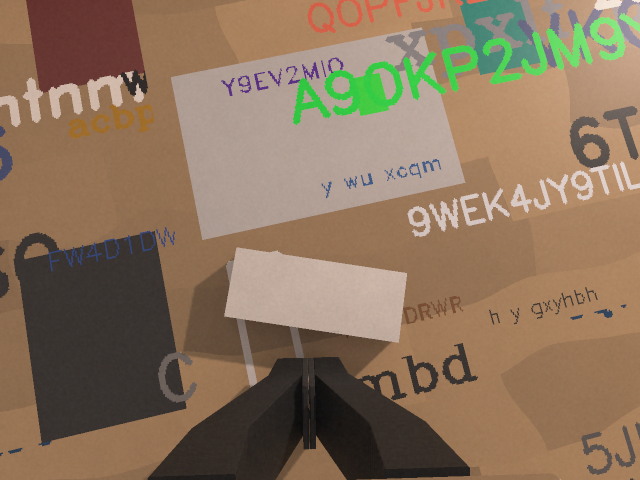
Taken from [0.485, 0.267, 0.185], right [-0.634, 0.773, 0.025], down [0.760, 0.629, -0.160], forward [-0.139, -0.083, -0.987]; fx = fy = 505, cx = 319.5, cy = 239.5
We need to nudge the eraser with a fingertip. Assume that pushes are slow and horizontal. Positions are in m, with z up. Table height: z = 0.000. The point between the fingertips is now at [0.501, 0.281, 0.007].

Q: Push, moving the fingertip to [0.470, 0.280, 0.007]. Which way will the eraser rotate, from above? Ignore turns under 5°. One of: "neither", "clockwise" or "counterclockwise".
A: counterclockwise

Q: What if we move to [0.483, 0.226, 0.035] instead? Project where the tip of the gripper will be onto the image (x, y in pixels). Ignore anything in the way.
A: [206, 229]

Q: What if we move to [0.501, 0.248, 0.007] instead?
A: [234, 322]

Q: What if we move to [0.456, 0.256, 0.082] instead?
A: [353, 179]
